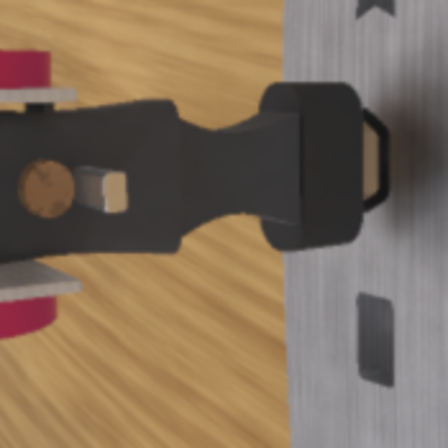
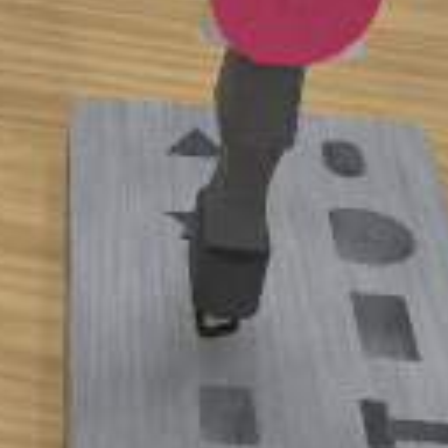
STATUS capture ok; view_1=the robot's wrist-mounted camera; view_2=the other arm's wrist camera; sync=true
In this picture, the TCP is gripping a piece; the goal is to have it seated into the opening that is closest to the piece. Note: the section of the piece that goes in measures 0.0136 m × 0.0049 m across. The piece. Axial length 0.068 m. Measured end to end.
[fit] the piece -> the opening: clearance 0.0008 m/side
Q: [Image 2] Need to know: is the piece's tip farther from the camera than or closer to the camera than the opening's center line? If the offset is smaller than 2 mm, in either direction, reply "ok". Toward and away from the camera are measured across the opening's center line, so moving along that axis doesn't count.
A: ok

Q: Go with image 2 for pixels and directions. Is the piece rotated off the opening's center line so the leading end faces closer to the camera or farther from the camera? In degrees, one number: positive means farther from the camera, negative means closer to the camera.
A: 0

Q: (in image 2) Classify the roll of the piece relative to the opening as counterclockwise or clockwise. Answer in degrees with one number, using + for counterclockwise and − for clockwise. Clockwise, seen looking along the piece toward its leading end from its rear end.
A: 0
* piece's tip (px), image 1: [367, 161]
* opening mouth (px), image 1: [373, 161]
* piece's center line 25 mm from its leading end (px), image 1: [226, 171]
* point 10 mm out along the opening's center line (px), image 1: [321, 165]
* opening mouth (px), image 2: [216, 311]
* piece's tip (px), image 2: [217, 305]
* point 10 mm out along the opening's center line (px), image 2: [225, 261]
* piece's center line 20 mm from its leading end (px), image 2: [237, 202]
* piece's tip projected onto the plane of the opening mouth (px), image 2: [215, 311]
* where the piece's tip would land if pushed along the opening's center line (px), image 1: [373, 161]
